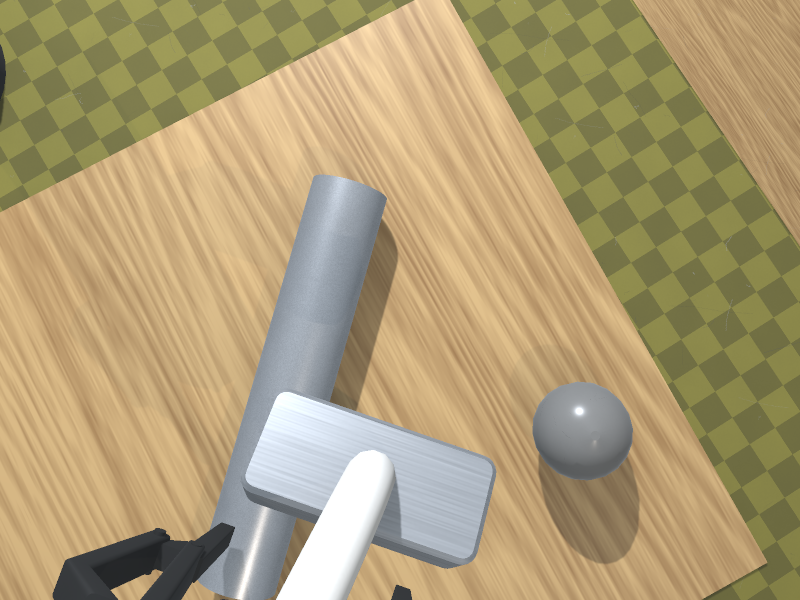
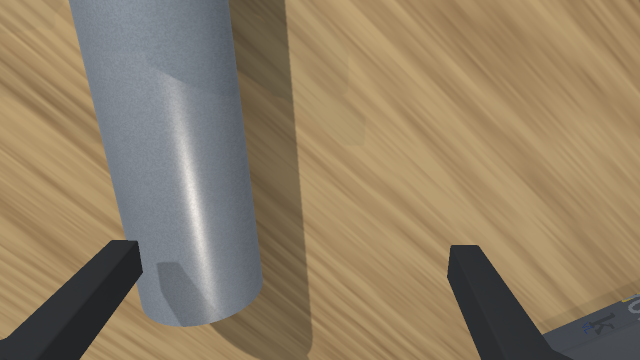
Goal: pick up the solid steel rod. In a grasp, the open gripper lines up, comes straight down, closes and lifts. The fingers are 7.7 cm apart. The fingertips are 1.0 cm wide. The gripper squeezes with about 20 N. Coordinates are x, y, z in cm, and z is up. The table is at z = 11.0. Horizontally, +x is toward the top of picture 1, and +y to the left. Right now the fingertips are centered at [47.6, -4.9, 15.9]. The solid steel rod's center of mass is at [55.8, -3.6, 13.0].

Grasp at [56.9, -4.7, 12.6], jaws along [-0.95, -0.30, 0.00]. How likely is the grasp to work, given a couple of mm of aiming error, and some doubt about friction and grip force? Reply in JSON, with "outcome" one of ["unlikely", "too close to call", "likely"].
{"outcome": "unlikely"}
